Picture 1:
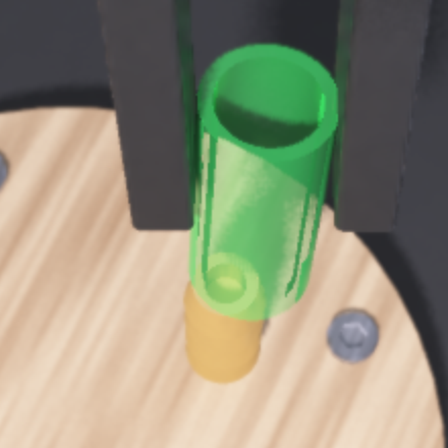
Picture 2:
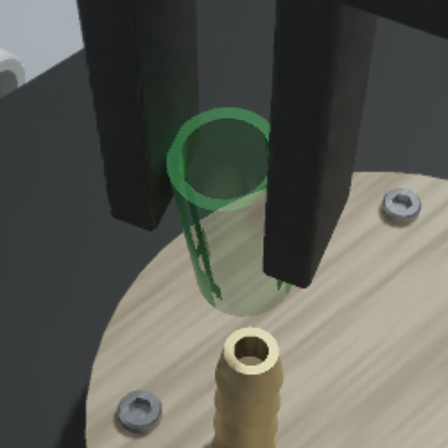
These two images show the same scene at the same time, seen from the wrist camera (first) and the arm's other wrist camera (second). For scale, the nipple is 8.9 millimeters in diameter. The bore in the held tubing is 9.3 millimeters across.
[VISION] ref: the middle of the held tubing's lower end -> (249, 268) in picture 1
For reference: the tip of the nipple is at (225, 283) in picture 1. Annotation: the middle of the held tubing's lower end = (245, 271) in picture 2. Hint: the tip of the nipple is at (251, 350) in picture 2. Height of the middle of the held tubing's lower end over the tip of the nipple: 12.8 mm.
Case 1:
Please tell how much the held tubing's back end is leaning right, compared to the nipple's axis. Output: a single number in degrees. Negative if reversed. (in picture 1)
+1

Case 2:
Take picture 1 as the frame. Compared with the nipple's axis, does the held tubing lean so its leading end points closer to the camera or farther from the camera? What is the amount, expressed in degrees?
closer, 12 degrees

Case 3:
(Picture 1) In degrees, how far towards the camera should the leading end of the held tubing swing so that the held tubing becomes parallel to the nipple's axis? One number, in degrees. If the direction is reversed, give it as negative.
-12

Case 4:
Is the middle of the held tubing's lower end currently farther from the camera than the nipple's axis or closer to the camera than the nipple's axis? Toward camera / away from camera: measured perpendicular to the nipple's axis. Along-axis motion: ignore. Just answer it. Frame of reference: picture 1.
closer

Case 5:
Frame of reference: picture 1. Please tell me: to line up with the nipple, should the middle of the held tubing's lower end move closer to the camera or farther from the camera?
farther

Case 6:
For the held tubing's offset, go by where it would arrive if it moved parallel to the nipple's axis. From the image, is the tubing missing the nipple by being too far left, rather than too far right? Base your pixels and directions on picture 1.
No

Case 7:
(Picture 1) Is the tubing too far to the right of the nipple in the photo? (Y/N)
Y
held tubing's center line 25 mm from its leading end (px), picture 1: (267, 117)
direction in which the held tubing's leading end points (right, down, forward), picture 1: [-0.11, 0.51, 0.85]
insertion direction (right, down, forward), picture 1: [-0.09, 0.32, 0.94]
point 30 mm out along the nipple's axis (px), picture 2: (262, 203)
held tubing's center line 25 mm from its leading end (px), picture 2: (227, 169)
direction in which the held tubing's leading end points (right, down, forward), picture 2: [0.03, 0.41, 0.91]
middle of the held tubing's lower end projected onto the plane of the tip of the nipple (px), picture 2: (242, 329)
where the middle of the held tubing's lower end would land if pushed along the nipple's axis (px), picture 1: (246, 306)

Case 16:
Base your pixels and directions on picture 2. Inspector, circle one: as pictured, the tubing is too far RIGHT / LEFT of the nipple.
Left

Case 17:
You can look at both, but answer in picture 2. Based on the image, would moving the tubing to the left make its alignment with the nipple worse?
Yes

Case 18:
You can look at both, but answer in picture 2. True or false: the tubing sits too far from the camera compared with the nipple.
True

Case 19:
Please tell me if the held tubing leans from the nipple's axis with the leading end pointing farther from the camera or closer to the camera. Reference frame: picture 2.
farther
